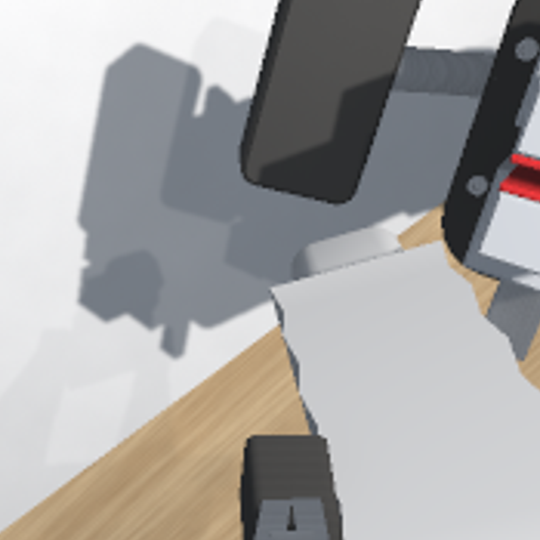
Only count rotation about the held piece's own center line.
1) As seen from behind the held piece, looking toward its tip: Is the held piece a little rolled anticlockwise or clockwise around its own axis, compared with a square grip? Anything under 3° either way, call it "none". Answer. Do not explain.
Anticlockwise
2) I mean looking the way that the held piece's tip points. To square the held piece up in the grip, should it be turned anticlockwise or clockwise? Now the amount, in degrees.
Clockwise, 17°
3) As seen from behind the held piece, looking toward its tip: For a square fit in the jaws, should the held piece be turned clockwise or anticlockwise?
Clockwise
